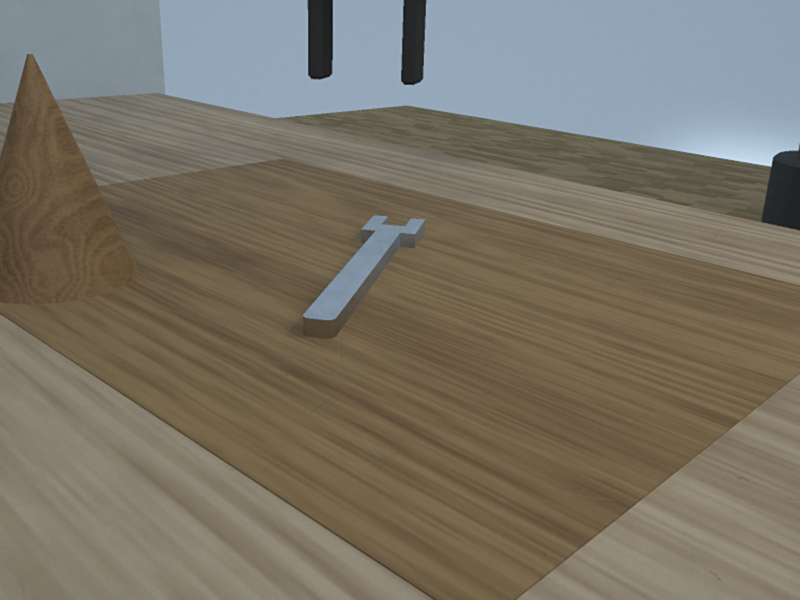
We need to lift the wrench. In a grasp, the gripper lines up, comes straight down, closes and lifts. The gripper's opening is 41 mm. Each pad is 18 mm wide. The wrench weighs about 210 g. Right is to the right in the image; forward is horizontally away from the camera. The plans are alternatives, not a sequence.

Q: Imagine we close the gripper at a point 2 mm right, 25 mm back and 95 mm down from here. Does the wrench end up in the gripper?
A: Yes

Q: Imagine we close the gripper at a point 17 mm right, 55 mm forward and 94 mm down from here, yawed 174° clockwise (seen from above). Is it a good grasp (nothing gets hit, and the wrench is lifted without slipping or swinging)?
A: Yes.

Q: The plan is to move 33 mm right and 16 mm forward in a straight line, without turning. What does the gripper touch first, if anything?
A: Nothing
